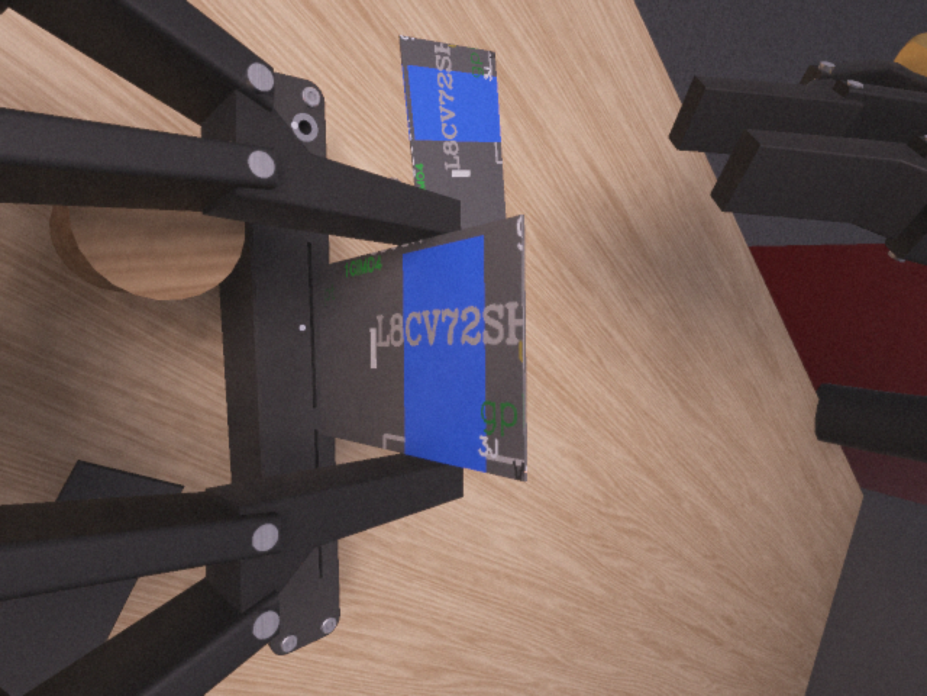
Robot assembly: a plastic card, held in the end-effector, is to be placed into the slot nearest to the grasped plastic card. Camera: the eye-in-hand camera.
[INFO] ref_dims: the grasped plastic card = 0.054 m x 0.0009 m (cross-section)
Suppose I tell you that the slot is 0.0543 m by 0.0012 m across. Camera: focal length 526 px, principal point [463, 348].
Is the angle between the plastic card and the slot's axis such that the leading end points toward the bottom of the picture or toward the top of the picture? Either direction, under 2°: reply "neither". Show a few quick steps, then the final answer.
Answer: Leading end at [321, 350]
50 mm back along its center line: [416, 349]
If it were straight, that would be at [407, 375]
The difference has a component of 27.9 px toward the top of the picture
At about 3.99 px/mm, that's 27.9 / 3.99 = 7.0 mm
Its tail end leans asin(7.0 / 50) = 8° that way, so its leading end points toward the bottom of the picture
Final answer: down
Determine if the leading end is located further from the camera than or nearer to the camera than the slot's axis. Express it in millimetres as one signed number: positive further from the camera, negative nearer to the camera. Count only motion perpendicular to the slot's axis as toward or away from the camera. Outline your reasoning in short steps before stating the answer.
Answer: Leading end at [321, 350], slot at [312, 326]
Gap along the axis ≈ 4.6 mm
Pushed straight in, it lands at [315, 348]
Its miss has a component of 8.8 px further from the camera
Scale that way ≈ 2.88 px/mm
Offset = 8.8 / 2.88 = 3.1 mm
Final answer: 3.1
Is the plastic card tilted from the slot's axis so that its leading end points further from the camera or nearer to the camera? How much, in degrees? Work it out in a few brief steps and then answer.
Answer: If it were straight, the plastic card would be seen about 26° from end-on
It's seen about 28° from end-on
Its tail end leans 28 - 26 = 2° further from the camera, so its leading end points nearer to the camera
Final answer: nearer, 2°
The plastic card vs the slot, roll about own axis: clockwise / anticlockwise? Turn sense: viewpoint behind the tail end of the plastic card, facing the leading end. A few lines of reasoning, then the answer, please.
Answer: Across its leading end, its midline runs from [320, 270] to [322, 429]
Matched to the slot, that would run from [313, 270] to [328, 428]
So it's rolled about 5° clockwise
Final answer: clockwise
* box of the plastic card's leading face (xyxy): [319, 270, 323, 430]
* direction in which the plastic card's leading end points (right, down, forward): [-0.68, 0.01, 0.73]
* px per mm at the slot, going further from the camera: 2.9
